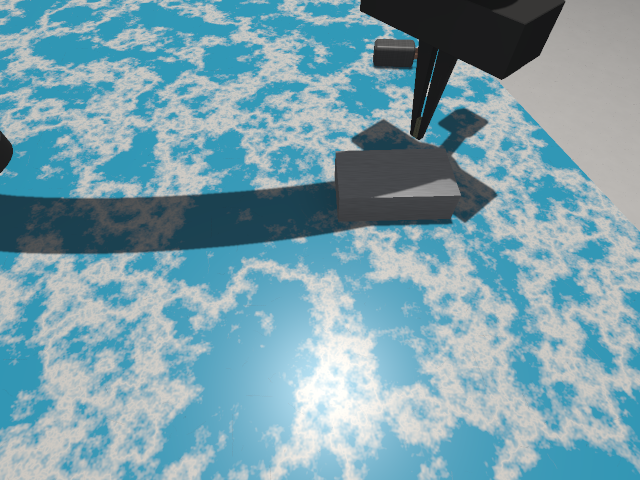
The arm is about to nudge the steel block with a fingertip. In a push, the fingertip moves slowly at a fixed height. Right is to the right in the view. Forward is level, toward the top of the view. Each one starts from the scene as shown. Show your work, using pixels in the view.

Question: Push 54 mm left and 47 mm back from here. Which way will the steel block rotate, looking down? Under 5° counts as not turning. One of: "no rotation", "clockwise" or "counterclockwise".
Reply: Center of mass: (392, 184)
Path: (416, 136) to (360, 172)
Looking along the push, its line passes 27 mm right of the center of mass.
Pushing on the right turns it counterclockwise.
Answer: counterclockwise

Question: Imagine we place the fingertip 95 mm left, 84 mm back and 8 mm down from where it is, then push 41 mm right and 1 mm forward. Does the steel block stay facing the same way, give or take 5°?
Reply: Center of mass: (392, 184)
Path: (313, 212) to (363, 210)
Looking along the push, its line passes 22 mm right of the center of mass.
Pushing on the right turns it counterclockwise.
Answer: No.
